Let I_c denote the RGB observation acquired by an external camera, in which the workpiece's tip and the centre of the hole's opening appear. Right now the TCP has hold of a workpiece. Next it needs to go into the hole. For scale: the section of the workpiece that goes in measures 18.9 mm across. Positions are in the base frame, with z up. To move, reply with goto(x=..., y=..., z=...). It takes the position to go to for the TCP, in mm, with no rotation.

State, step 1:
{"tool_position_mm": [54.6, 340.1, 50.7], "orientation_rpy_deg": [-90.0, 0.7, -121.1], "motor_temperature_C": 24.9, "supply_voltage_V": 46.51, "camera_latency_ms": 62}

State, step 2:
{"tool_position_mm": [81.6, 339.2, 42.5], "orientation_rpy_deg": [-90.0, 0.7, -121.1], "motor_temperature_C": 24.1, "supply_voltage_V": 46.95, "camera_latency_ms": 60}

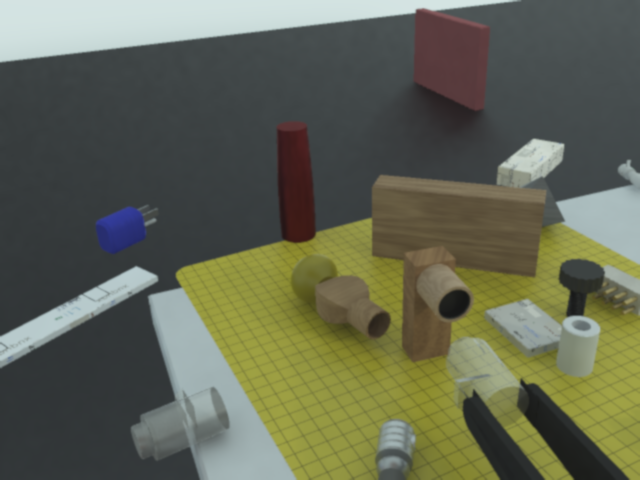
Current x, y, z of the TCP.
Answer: [81.6, 339.2, 42.5]
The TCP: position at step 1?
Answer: [54.6, 340.1, 50.7]
